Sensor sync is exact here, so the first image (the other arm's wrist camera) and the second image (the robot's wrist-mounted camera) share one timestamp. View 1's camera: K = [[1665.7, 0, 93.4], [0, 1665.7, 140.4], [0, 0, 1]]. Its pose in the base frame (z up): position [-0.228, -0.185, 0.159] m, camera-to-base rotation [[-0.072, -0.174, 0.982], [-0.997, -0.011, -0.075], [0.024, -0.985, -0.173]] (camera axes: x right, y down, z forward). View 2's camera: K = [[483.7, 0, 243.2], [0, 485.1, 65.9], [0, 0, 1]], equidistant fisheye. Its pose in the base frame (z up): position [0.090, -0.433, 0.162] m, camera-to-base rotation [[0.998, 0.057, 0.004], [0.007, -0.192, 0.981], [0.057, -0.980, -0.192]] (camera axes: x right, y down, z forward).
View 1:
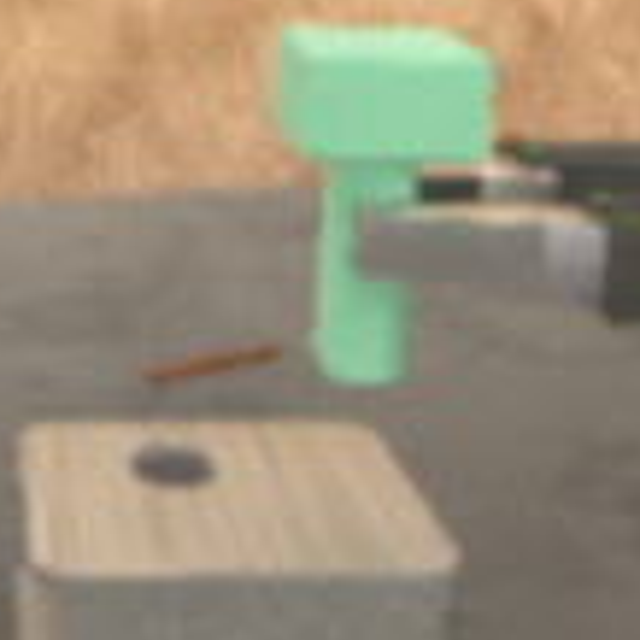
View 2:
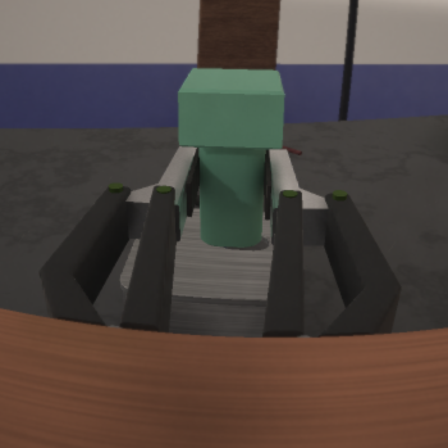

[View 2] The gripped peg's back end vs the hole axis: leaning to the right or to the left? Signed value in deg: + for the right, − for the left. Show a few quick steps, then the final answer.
Tip at [231, 237]
50 mm back along its center line: [232, 120]
If it were straight, that would be at [237, 119]
The difference has a component of 4.9 px to the left
At about 2.73 px/mm, that's 4.9 / 2.73 = 1.8 mm
Its back end leans asin(1.8 / 50) = 2° that way, so its tip points to the right
Answer: -2
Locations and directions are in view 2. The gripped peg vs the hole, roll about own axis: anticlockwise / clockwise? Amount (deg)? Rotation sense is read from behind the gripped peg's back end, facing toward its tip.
1° clockwise
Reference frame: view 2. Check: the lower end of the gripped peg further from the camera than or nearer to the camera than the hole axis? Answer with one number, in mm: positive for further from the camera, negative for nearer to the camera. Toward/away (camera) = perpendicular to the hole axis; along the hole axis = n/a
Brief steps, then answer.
View 2: tip at [231, 237], hole at [243, 240]
View 1: tip at [357, 363], hole at [171, 462]
Let g be the gap along the axis, d the offset away from view 2's camera, and s the offset to the right in view 2
s ≈ -5.6 mm
In view 2 it looks 0.7 mm out along the axis: 0.85 g + 0.52 d + 0.01 s = 0.7
In view 1 it looks 36.6 mm across the axis (right is positive): -0.99 d - 0.12 s = 36.6
Solving: g = 23.1 mm, d = -36.3 mm
Answer: -36.3
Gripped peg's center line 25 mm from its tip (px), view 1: [365, 243]
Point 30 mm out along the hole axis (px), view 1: [176, 321]
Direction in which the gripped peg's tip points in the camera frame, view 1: [-0.03, 0.98, 0.21]
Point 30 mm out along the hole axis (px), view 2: [247, 185]
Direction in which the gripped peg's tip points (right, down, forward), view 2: [-0.02, 0.98, 0.20]
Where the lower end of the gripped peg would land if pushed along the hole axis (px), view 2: [228, 283]
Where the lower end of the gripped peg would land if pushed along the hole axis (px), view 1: [351, 472]
